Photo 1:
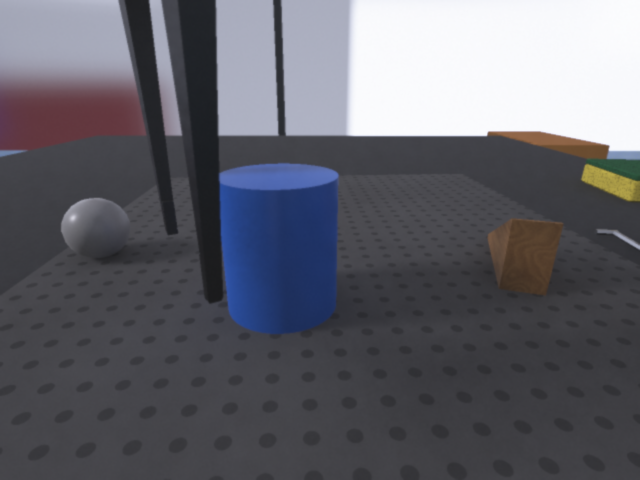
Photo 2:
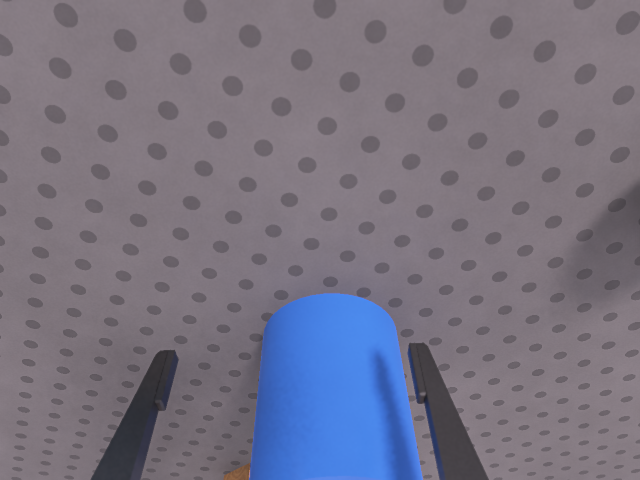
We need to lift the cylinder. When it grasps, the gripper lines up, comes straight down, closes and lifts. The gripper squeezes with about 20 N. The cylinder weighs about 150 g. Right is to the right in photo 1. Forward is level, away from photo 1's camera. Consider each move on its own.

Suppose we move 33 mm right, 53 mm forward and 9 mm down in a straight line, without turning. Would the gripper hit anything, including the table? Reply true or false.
true

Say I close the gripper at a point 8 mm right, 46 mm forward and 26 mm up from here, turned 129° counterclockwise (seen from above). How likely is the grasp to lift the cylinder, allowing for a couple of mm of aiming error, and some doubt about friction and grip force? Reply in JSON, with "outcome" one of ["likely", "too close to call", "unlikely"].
{"outcome": "unlikely"}

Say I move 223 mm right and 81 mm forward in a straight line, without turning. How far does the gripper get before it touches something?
About 24 mm
